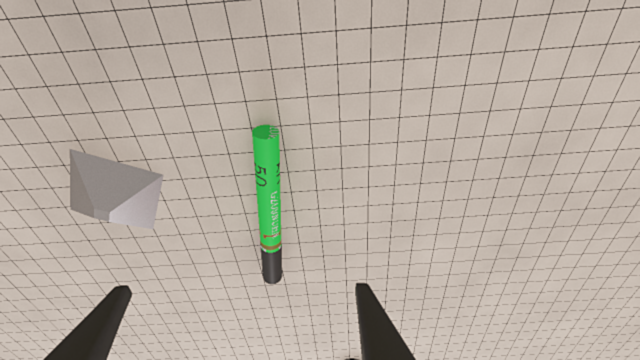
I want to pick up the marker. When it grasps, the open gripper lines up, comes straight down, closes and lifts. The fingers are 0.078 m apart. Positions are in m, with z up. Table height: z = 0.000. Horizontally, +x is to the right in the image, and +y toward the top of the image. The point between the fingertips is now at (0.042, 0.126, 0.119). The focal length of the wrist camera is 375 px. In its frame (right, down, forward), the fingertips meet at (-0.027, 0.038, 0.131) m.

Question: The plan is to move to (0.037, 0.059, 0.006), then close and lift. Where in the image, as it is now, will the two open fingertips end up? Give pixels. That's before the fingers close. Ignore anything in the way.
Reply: (214, 204) and (327, 203)

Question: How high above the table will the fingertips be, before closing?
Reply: 0.006 m

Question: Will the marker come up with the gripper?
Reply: Yes.

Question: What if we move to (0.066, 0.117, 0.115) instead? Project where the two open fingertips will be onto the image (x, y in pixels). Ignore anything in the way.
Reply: (207, 293) and (416, 290)

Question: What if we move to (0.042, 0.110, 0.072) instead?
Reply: (178, 223) and (344, 222)
